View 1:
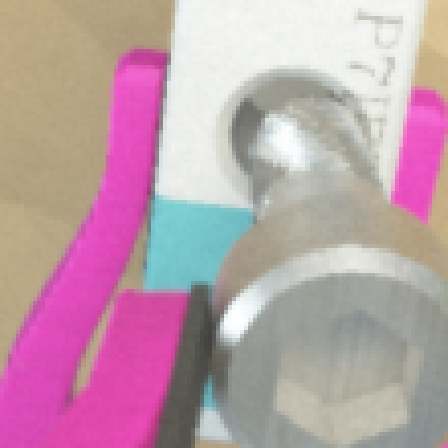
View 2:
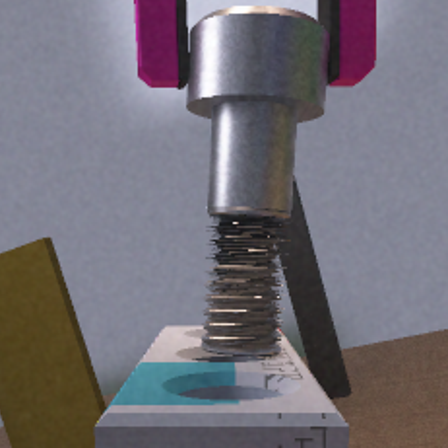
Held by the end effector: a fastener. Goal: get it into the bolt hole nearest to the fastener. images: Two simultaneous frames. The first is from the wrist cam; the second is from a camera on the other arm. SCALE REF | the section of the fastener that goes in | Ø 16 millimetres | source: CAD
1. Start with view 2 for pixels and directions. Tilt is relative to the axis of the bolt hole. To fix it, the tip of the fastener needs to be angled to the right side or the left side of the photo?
It needs to be angled to the right side.
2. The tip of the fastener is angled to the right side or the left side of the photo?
It is angled to the left side.
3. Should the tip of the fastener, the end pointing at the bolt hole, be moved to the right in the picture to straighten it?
Yes
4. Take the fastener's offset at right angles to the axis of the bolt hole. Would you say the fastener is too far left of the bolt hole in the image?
No
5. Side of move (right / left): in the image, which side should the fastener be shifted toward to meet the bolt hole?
Left
